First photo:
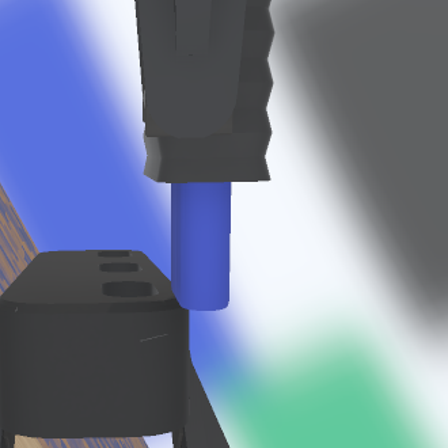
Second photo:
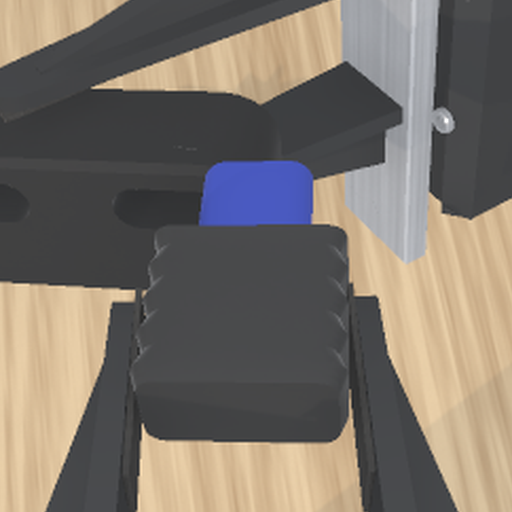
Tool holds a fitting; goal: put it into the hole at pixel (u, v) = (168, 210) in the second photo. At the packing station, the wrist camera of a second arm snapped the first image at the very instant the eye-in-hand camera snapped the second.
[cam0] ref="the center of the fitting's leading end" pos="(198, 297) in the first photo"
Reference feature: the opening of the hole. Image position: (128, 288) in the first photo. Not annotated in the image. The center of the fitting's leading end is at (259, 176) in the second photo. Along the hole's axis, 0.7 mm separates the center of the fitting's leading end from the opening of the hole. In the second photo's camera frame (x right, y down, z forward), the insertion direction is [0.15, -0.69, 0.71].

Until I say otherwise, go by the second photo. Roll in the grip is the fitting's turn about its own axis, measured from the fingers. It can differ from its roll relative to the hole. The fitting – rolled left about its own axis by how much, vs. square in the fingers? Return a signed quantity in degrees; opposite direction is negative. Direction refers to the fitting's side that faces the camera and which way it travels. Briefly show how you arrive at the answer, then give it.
Across its tip, its midline runs from (209, 177) to (310, 176)
Square in the fingers, that would run from (208, 174) to (310, 178)
So it's rolled about 4° left
=> 4
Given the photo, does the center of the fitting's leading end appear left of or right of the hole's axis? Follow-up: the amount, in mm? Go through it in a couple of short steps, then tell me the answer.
Tip at (259, 176), hole at (168, 210)
Gap along the axis ≈ 0.7 mm
Pushed straight in, it lands at (260, 173)
Its miss has a component of 79.9 px right
Scale that way ≈ 6.99 px/mm
Offset = 79.9 / 6.99 = 11.4 mm
=> 11.4 mm right
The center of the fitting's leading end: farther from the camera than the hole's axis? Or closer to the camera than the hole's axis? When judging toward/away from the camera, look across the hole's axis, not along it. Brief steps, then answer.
The second photo: tip at (259, 176), hole at (168, 210)
The first photo: tip at (198, 297), hole at (128, 288)
Let g be the gap along the axis, d the offset away from the second photo's camera, and s the offset to the right in the second photo
s ≈ 11.4 mm
In the second photo it looks -7.9 mm out along the axis: 0.73 g + 0.68 d - 0.04 s = -7.9
In the first photo it looks 9.0 mm across the axis (right is positive): -0.98 d - 0.22 s = 9.0
Solving: g = 0.7 mm, d = -11.7 mm
=> closer
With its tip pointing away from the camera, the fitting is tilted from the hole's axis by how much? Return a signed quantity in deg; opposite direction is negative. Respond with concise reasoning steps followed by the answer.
If it were straight, the fitting would be seen about 44° from end-on
It's seen about 43° from end-on
Its back end leans 44 - 43 = 1° closer to the camera, so its tip points farther from the camera
=> 1
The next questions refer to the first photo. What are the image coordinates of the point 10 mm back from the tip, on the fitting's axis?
(199, 220)
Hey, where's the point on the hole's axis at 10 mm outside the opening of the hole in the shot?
(128, 222)
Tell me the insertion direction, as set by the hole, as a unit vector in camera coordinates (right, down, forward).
[0.01, 1.00, 0.10]
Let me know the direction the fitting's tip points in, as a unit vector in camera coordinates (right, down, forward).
[0.02, 0.98, 0.17]
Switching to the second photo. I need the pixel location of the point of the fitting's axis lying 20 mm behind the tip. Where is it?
(250, 286)
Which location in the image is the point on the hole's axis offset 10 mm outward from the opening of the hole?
(154, 260)
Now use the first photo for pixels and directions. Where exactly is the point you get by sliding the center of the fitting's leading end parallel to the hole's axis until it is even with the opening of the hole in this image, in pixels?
(198, 302)
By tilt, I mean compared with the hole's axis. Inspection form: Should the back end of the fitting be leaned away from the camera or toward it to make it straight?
The back end should be leaned 4° away from the camera.
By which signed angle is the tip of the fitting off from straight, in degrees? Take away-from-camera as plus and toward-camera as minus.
+4°
